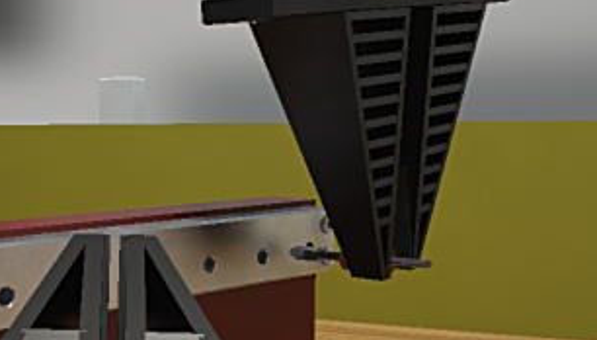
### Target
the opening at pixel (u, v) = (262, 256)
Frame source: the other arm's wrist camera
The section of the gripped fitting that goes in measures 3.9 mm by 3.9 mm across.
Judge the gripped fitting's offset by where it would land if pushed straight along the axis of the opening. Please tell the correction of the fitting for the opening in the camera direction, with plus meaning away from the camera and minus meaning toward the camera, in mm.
-10.0 mm
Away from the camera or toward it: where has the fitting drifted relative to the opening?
Away from it
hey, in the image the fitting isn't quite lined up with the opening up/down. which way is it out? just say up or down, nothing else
up
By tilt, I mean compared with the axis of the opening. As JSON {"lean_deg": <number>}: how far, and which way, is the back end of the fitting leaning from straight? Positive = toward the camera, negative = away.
{"lean_deg": -7}
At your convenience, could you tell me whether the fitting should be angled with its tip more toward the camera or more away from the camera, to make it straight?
Away
